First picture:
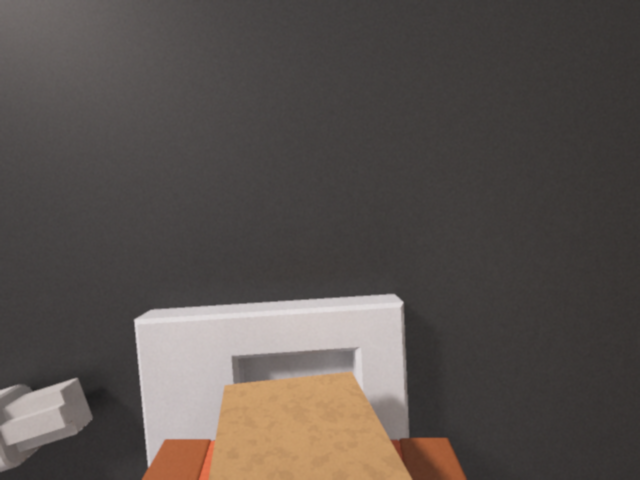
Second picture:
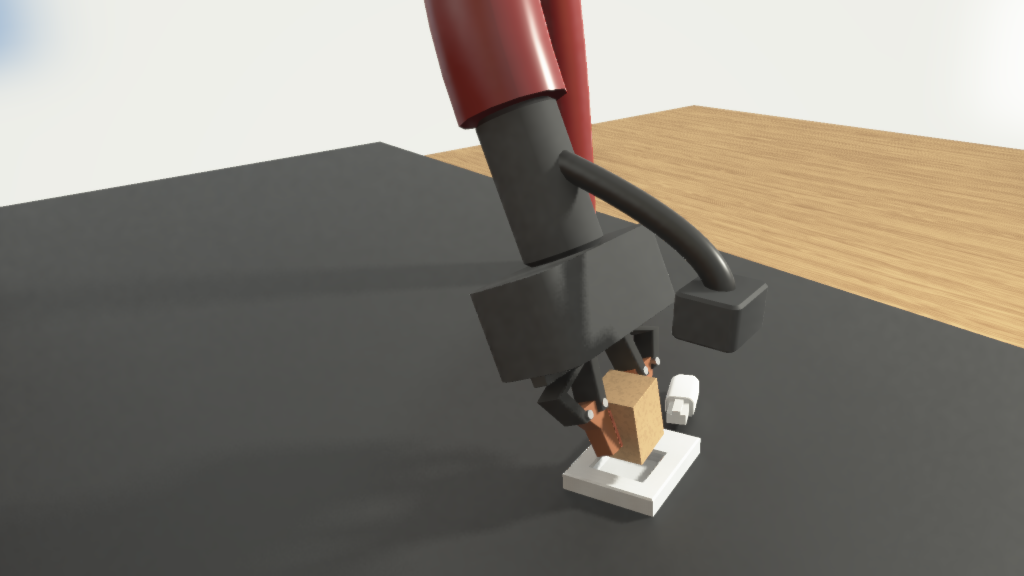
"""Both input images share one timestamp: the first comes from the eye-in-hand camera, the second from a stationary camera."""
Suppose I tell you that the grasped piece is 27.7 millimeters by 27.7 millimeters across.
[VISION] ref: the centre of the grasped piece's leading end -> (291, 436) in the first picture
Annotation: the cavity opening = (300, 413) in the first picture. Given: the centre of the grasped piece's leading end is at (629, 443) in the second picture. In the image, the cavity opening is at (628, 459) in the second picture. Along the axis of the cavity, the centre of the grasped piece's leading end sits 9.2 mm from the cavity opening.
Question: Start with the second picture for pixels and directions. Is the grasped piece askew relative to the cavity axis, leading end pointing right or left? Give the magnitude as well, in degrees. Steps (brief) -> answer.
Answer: Leading end at (629, 443)
30 mm back along its center line: (622, 398)
If it were straight, that would be at (629, 394)
The difference has a component of 6.6 px left
At about 1.92 px/mm, that's 6.6 / 1.92 = 3.4 mm
Its back end leans asin(3.4 / 30) = 7° that way, so its leading end points right
So: 7° right

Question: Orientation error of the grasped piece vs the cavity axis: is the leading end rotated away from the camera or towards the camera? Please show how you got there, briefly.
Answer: If it were straight, the grasped piece would be seen about 58° from end-on
It's seen about 52° from end-on
Its back end leans 58 - 52 = 6° towards the camera, so its leading end points away from the camera
So: Away

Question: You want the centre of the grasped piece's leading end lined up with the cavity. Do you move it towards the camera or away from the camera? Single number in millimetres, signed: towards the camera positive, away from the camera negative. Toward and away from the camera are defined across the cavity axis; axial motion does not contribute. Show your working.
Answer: The second picture: leading end at (629, 443), cavity at (628, 459)
The first picture: leading end at (291, 436), cavity at (300, 413)
Let g be the gap along the axis, d the offset away from the second picture's camera, and s the offset to the right in the second picture
s ≈ 0.9 mm
In the second picture it looks 8.5 mm out along the axis: 0.84 g + 0.55 d = 8.5
In the first picture it looks -1.7 mm across the axis (right is positive): -0.86 d - 0.52 s = -1.7
Solving: g = 9.2 mm, d = 1.4 mm
So: 1.4

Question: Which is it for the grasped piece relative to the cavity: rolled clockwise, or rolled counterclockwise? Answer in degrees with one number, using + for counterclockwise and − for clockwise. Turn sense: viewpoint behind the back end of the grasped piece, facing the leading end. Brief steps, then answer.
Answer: Across its leading end, its midline runs from (607, 438) to (653, 449)
Matched to the cavity, that would run from (606, 438) to (653, 448)
So it's rolled about 2° clockwise
So: -2
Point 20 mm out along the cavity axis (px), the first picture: (297, 471)
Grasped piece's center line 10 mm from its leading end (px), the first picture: (296, 470)
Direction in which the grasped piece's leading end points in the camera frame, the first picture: [-0.18, -0.11, 0.98]
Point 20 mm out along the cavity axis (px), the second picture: (628, 427)
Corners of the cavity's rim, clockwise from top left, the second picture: (615, 440), (664, 453), (642, 481), (591, 466)
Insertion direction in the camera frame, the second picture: [0.06, 0.93, 0.36]
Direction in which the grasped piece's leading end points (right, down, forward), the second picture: [0.19, 0.88, 0.44]
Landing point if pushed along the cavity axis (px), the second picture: (629, 458)
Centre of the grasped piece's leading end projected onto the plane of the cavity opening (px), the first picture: (293, 413)

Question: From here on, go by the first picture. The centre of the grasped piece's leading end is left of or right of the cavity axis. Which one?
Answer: Left
